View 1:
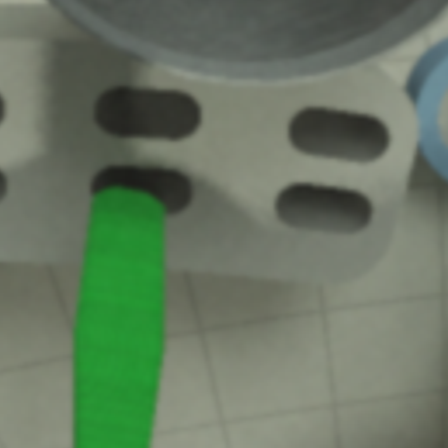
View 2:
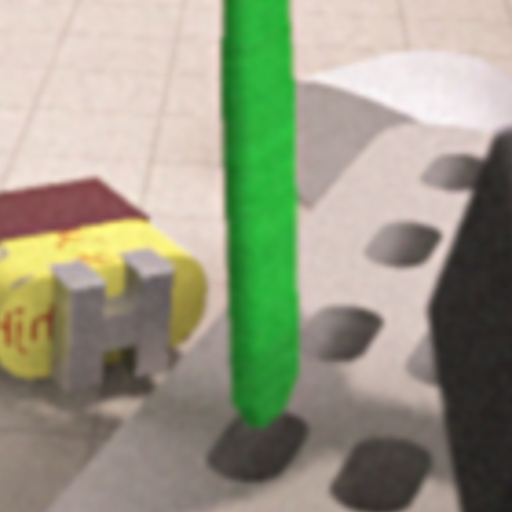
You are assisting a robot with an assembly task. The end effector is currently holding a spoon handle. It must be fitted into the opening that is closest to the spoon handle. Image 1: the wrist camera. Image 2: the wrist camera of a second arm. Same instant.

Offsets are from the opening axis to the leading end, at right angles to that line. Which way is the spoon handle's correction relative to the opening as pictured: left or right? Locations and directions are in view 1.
Right
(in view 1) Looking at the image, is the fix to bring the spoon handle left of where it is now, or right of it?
The fix is to bring it right.
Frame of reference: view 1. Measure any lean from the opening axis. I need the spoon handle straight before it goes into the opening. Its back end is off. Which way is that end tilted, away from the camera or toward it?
Away from the camera.
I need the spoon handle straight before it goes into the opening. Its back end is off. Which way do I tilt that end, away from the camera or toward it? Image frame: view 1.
Toward the camera.
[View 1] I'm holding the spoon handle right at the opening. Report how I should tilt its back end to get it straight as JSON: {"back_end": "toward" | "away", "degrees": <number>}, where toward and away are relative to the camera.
{"back_end": "toward", "degrees": 6.4}
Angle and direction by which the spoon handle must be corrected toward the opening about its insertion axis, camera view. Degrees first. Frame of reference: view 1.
8.7° counterclockwise
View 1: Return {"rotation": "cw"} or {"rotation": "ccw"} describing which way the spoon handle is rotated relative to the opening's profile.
{"rotation": "cw"}
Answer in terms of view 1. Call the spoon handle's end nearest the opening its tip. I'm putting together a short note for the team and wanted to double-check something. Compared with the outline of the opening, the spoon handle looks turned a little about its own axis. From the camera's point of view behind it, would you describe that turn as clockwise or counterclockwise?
Clockwise
